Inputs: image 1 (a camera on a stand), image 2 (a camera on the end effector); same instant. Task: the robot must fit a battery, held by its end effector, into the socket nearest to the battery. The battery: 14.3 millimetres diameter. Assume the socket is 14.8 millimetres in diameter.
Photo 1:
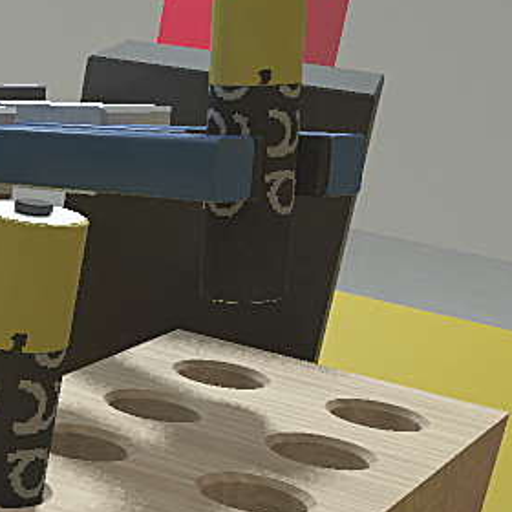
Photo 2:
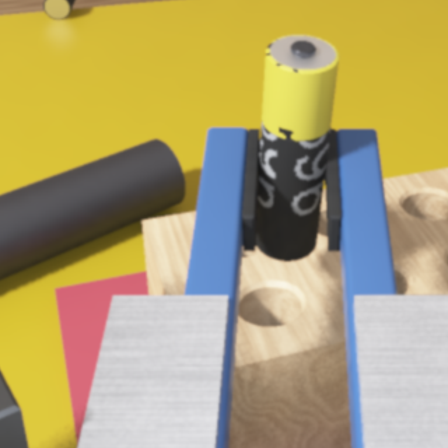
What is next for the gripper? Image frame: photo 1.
Swing the battery's top 8.6 deg right and 2.0 deg towards the camera, pivoting on its bottom. Move the battery 0.9 mm left and 5.1 mm away from the camera. Then push it straight in.
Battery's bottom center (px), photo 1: (243, 295)
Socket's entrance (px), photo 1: (221, 374)
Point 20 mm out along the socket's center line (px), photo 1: (245, 259)
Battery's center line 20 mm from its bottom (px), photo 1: (250, 172)
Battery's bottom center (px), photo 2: (285, 240)
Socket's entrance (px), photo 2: (270, 302)
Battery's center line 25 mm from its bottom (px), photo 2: (293, 154)
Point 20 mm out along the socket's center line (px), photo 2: (270, 231)
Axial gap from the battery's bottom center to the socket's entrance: 15.0 mm
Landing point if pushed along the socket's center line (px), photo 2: (285, 292)
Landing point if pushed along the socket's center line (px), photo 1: (224, 382)
